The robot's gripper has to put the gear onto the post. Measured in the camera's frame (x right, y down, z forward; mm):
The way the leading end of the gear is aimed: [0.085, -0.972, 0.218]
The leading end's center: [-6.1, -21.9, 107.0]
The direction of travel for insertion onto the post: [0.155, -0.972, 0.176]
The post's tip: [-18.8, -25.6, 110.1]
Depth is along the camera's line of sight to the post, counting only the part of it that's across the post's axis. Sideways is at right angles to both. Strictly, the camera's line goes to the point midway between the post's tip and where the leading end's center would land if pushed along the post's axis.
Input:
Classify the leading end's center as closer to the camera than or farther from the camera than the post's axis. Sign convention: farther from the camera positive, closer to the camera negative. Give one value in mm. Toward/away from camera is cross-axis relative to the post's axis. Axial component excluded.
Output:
-4.7
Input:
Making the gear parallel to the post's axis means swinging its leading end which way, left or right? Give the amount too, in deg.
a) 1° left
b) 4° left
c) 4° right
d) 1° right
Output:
c
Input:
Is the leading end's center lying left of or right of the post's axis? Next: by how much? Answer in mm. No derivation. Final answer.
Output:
12.5 mm right
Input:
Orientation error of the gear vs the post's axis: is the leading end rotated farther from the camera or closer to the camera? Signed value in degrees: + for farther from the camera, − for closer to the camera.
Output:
3
